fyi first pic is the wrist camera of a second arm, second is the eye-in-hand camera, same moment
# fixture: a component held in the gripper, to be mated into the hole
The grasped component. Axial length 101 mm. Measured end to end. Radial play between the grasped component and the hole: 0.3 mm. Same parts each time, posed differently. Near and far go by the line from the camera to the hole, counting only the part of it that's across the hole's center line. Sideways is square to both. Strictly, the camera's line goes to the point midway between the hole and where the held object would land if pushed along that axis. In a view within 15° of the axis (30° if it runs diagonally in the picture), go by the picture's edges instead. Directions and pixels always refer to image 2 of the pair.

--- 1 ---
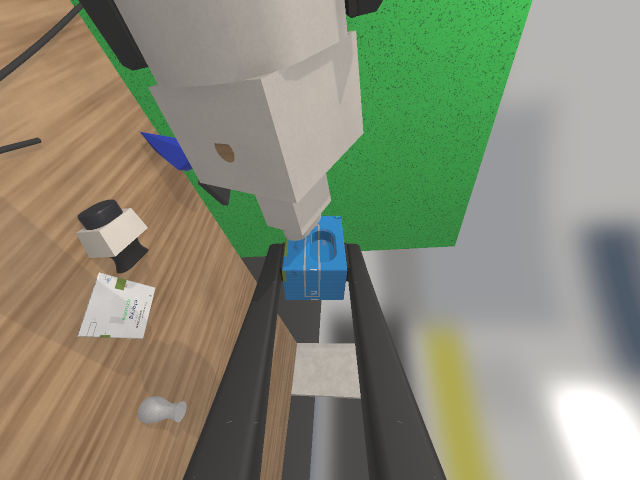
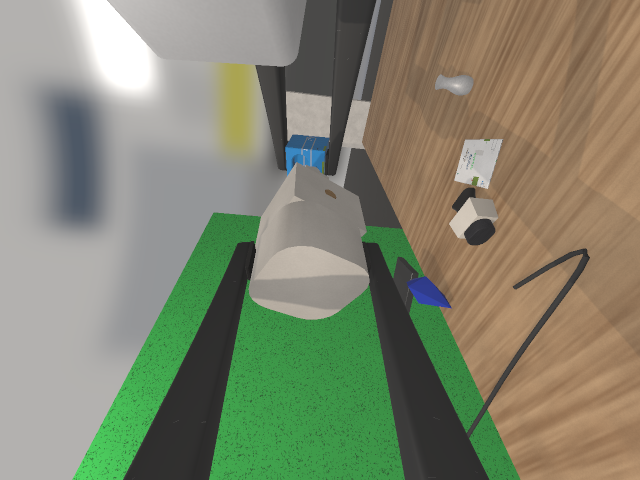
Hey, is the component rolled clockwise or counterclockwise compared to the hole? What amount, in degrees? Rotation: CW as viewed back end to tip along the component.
clockwise, 31°
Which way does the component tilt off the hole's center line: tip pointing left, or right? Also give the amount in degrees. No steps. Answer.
left, 10°
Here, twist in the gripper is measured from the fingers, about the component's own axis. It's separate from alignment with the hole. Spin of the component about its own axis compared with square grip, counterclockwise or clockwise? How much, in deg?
clockwise, 31°
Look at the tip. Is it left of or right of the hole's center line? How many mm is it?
right, 9 mm
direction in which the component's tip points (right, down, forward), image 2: [-0.01, -0.68, 0.73]

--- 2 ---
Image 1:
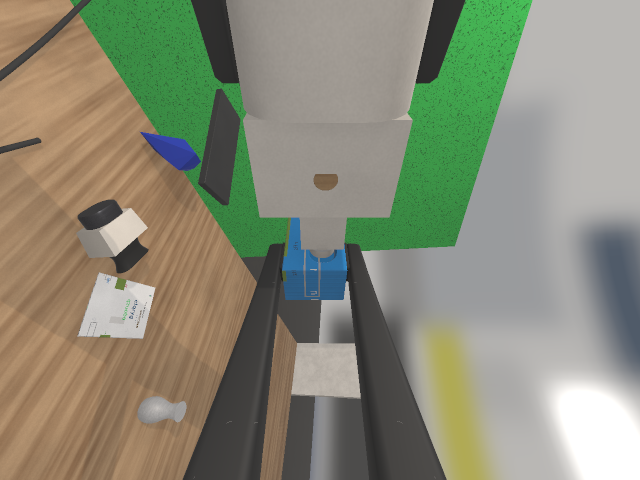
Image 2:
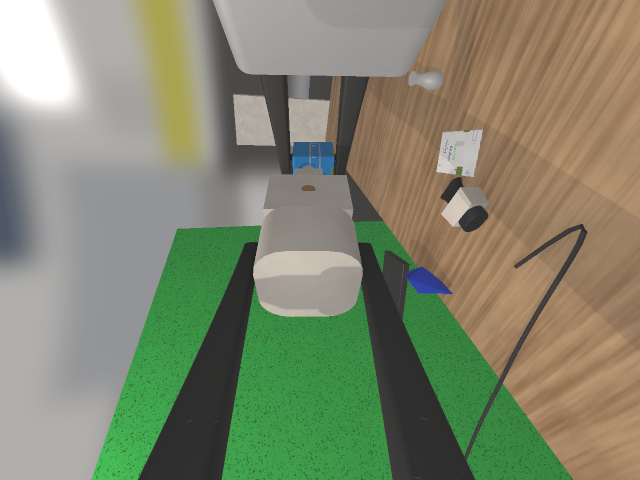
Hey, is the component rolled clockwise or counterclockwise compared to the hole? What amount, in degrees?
0°
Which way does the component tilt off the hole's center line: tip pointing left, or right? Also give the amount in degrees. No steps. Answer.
0°
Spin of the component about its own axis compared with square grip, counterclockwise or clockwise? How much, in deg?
0°
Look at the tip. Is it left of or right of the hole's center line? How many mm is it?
0 mm
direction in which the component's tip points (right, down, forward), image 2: [-0.01, -0.68, 0.73]

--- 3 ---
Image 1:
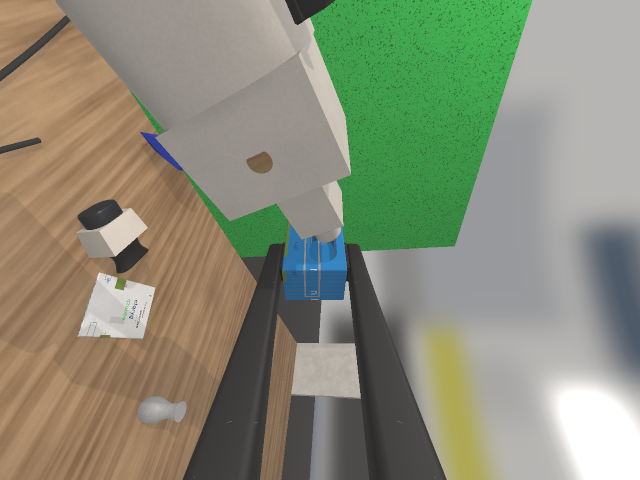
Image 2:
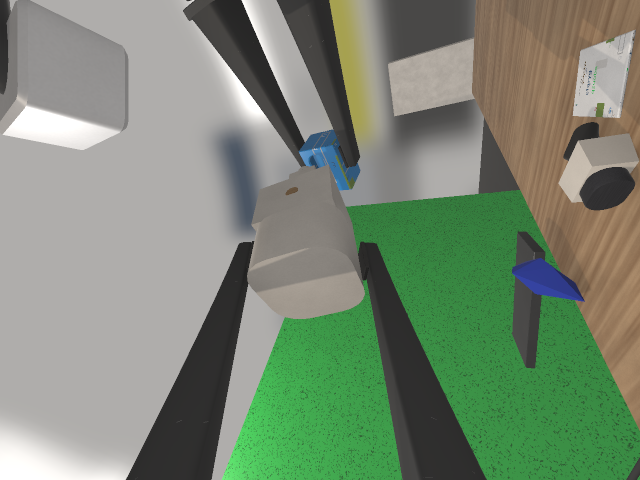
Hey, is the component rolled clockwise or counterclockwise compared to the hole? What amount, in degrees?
clockwise, 3°
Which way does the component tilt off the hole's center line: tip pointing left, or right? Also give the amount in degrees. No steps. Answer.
left, 16°
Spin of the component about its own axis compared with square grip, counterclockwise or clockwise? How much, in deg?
counterclockwise, 23°
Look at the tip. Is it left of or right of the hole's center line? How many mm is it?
left, 3 mm
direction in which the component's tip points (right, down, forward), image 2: [-0.01, -0.68, 0.73]

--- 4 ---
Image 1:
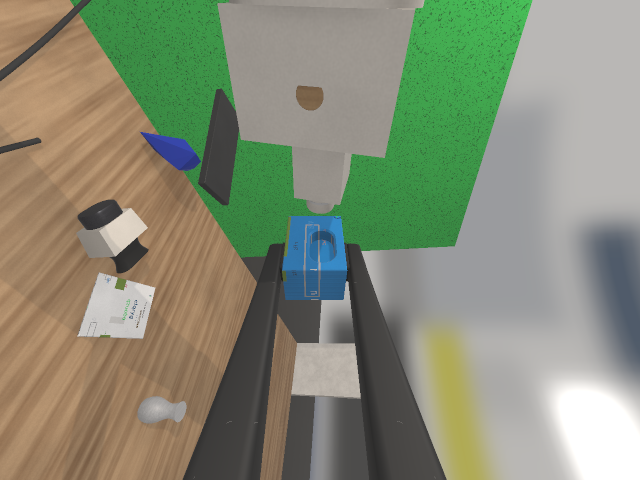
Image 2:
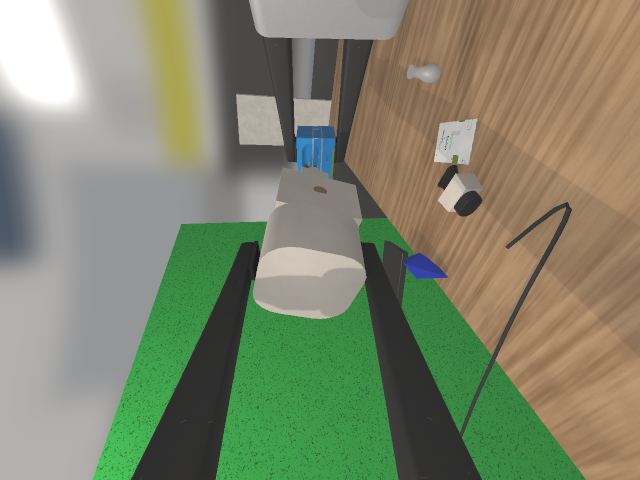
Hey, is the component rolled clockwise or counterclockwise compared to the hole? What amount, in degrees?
clockwise, 14°
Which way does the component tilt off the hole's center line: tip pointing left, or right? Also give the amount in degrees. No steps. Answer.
right, 1°
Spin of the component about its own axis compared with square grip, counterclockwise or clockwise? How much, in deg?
clockwise, 14°
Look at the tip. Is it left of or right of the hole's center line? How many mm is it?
0 mm
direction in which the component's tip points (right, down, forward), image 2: [0.01, -0.67, 0.74]
